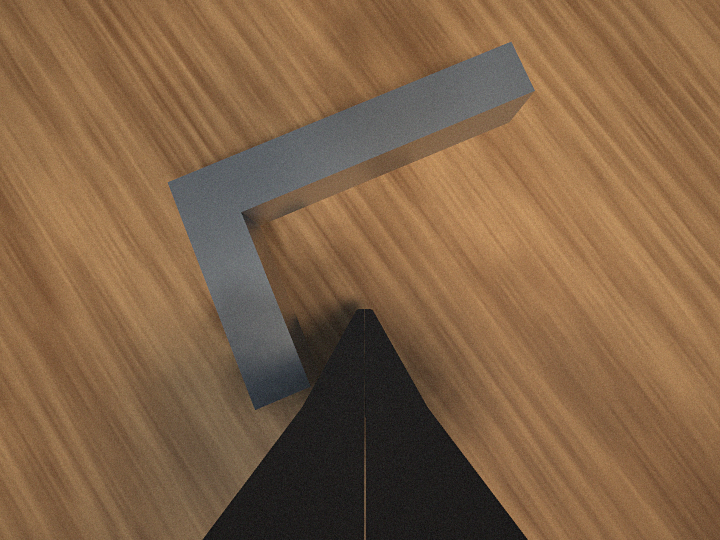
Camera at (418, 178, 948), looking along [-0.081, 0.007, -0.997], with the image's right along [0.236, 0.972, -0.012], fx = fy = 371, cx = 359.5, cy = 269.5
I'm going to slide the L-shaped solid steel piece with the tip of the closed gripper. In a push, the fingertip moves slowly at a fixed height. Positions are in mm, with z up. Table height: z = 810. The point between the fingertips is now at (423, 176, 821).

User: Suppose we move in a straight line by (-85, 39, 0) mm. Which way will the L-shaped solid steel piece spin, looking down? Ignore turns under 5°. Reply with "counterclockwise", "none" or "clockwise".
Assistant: counterclockwise
